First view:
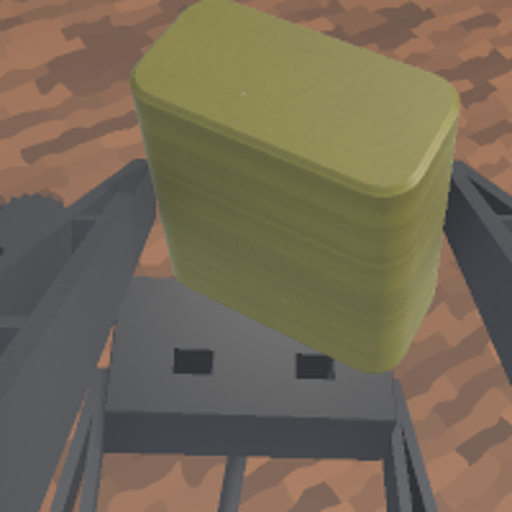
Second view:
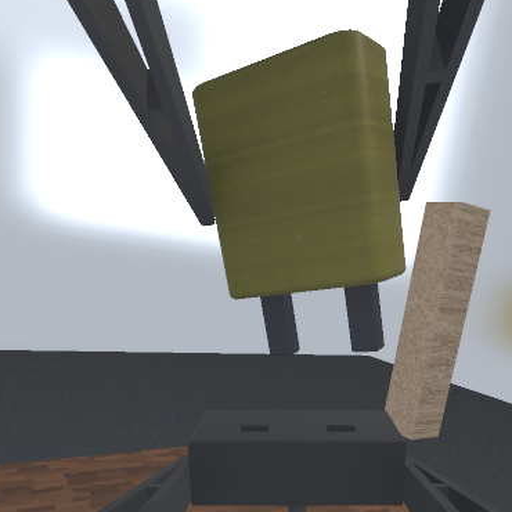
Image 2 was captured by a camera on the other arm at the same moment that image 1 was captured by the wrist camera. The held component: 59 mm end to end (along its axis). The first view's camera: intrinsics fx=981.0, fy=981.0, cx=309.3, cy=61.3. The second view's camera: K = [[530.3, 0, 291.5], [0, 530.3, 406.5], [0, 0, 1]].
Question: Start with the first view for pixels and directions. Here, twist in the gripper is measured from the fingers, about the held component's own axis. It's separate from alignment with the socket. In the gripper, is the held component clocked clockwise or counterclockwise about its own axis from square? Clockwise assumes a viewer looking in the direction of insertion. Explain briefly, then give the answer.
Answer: Across its tip, its midline runs from [231, 291] to [382, 363]
Square in the fingers, that would run from [218, 328] to [390, 324]
So it's rolled about 29° clockwise
Final answer: clockwise

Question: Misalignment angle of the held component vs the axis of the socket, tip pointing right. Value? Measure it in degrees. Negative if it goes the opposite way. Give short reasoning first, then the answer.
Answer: Tip at [304, 326]
50 mm back along its center line: [294, 132]
If it were straight, that would be at [354, 127]
The difference has a component of 57.6 px left
At about 7.79 px/mm, that's 57.6 / 7.79 = 7.4 mm
Its back end leans asin(7.4 / 50) = 9° that way, so its tip points right
Final answer: 9

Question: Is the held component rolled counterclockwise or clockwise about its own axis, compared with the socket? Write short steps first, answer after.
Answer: Across its tip, its midline runs from [231, 291] to [382, 363]
Matched to the socket, that would run from [218, 329] to [390, 323]
So it's rolled about 30° clockwise
Final answer: clockwise

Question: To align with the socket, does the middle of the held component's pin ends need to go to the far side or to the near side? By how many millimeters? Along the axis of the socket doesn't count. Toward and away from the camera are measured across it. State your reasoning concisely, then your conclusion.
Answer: The first view: tip at [304, 326], socket at [254, 364]
The second view: tip at [325, 352], socket at [297, 428]
Let g be the gap along the axis, d the offset away from the first view's camera, and s the offset to the right in the first view
s ≈ 7.0 mm
In the first view it looks 7.3 mm out along the axis: 0.47 g + 0.88 d - 0.03 s = 7.3
In the second view it looks 18.0 mm out along the axis: 0.95 g + 0.3 d - 0.06 s = 18.0
Solving: g = 20.1 mm, d = -2.2 mm
Final answer: far side, 2.2 mm

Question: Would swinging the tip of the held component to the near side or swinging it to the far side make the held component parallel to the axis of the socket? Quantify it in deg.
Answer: near side, 3°

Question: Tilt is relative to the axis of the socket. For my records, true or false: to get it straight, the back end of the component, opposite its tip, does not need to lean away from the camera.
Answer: False
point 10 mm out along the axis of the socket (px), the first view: [260, 336]
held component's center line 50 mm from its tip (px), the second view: [292, 119]
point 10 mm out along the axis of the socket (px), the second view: [297, 390]
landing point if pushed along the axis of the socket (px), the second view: [323, 432]
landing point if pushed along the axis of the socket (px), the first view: [290, 384]

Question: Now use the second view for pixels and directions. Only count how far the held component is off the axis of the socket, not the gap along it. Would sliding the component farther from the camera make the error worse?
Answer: No

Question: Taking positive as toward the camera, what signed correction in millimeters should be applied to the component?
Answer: -3.3 mm
